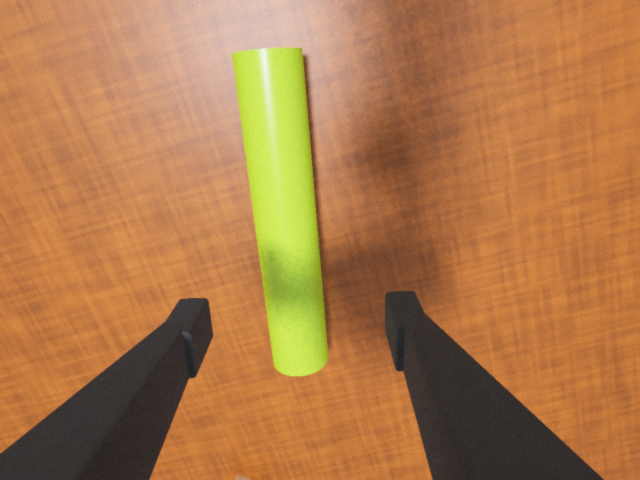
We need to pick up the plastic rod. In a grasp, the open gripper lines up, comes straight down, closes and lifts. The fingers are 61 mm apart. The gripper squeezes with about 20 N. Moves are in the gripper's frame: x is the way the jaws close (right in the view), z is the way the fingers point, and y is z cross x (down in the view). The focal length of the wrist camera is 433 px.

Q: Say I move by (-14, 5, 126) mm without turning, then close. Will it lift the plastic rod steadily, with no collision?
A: Yes

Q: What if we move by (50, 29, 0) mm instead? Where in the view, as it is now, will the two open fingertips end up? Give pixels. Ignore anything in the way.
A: (353, 381) and (517, 376)
